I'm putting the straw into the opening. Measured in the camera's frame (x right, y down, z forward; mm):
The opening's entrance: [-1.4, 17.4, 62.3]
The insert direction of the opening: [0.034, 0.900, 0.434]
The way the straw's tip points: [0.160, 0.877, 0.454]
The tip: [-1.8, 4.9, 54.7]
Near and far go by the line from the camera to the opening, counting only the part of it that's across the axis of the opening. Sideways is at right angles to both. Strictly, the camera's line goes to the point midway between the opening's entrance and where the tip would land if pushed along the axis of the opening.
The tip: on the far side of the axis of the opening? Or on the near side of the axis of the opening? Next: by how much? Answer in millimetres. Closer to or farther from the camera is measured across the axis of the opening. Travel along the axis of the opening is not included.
near side, 1.4 mm
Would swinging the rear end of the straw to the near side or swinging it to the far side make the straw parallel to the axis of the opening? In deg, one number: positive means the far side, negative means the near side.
1
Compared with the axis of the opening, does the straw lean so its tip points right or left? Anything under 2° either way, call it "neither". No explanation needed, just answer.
right
